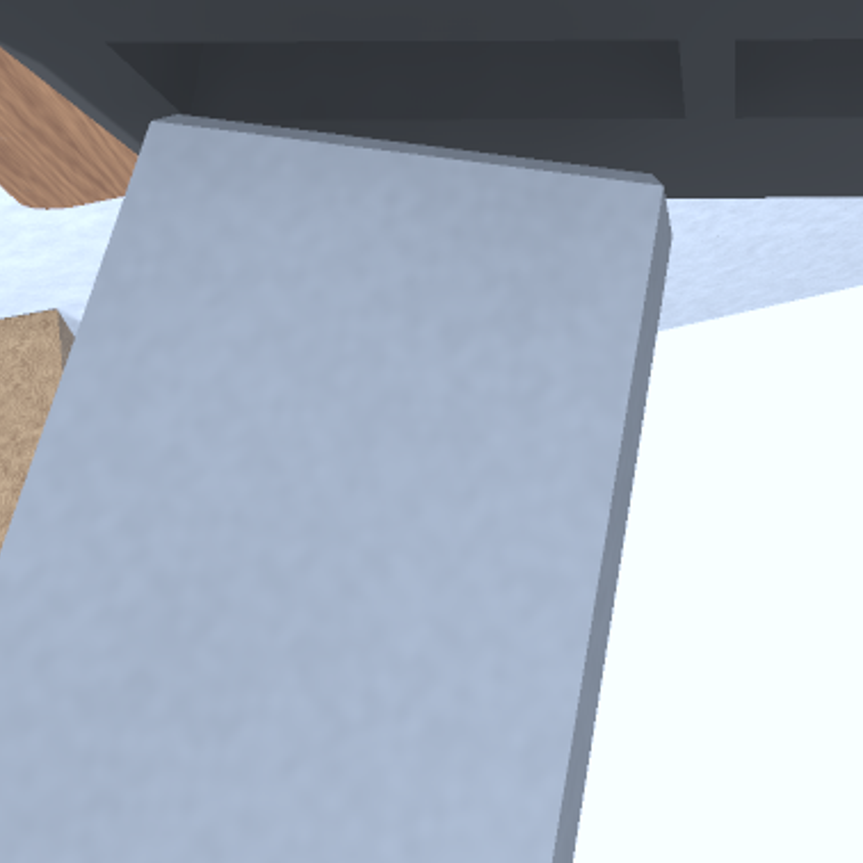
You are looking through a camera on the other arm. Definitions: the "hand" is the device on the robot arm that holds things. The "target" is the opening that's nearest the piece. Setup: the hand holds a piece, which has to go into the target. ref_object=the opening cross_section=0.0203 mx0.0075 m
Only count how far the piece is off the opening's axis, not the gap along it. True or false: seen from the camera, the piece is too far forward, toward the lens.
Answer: False
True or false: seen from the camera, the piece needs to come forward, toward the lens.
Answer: True
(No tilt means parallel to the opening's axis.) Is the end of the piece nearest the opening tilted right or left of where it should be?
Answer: right
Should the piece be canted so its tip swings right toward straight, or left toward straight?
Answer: Left
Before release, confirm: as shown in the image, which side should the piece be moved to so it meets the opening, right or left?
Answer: Left
